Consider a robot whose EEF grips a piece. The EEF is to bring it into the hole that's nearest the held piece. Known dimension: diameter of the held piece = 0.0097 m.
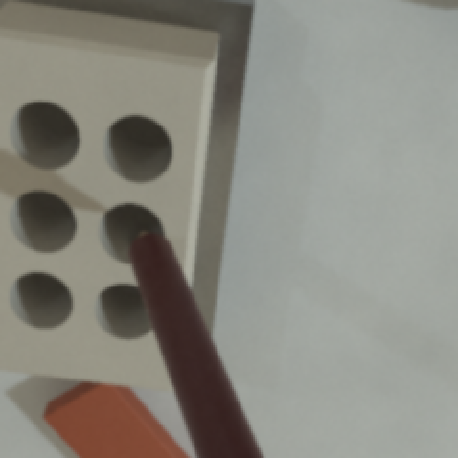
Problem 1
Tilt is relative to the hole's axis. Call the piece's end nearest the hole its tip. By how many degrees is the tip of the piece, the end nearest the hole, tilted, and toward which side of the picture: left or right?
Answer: 14° to the left

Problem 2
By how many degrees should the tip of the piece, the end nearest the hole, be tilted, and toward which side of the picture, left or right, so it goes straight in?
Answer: 14° to the right

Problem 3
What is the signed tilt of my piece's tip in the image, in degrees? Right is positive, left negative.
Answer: -14°

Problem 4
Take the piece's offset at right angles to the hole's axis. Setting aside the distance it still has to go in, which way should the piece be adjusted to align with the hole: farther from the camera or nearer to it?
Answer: Farther

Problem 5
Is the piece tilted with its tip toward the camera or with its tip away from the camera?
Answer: It's tilted 5° with its tip away from the camera.

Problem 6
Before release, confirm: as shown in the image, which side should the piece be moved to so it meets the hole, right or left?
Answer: Left

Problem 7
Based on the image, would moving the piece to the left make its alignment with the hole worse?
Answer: No

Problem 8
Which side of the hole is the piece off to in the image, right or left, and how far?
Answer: Right, 2 mm
